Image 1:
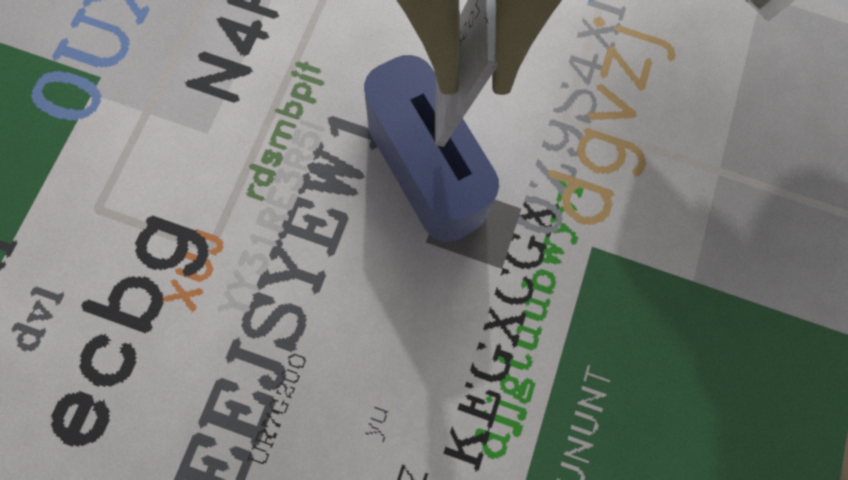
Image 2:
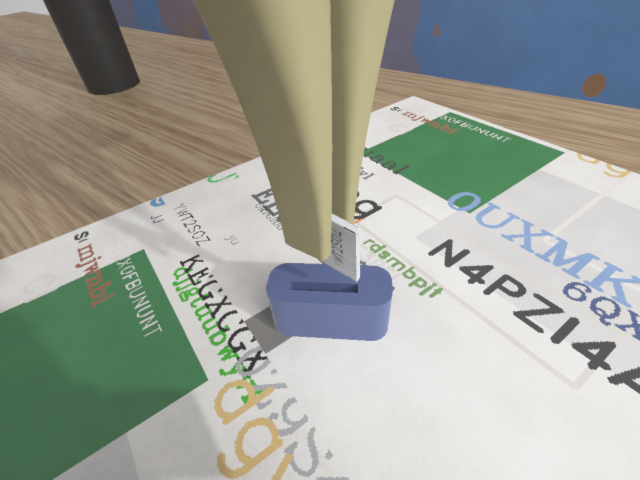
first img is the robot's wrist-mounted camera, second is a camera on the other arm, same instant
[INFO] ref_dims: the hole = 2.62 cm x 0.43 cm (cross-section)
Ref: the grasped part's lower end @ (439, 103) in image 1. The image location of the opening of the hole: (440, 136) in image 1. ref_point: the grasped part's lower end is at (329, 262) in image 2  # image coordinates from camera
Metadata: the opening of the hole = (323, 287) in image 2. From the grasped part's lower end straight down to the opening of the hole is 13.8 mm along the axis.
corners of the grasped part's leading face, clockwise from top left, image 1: (435, 61), (443, 63), (443, 146), (435, 145)
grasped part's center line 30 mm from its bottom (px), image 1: (488, 19)
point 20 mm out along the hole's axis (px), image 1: (446, 101)
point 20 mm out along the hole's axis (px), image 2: (320, 249)
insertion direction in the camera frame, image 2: [0.08, 0.73, 0.68]
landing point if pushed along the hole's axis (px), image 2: (331, 287)
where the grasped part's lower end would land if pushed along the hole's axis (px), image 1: (435, 127)
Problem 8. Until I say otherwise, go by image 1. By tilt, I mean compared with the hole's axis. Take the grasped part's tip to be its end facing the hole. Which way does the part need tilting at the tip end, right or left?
Right
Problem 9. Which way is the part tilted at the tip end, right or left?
Left
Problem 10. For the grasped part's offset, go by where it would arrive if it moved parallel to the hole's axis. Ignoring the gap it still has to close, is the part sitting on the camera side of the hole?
No
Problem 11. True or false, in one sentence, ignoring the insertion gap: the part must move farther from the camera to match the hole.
False, it must not move farther from the camera.
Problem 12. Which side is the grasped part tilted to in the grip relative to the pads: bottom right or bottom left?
left
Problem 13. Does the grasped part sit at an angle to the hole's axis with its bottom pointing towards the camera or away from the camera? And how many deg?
towards, 10 degrees
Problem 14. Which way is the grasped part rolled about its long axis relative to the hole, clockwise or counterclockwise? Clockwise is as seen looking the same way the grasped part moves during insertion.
clockwise
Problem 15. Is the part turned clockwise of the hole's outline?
Yes.
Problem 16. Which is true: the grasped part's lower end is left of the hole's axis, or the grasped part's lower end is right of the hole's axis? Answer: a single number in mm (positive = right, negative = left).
-1.6
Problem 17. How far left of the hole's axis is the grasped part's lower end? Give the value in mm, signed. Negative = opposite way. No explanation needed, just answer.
1.6
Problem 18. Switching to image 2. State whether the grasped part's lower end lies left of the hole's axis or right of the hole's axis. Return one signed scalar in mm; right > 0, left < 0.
2.8
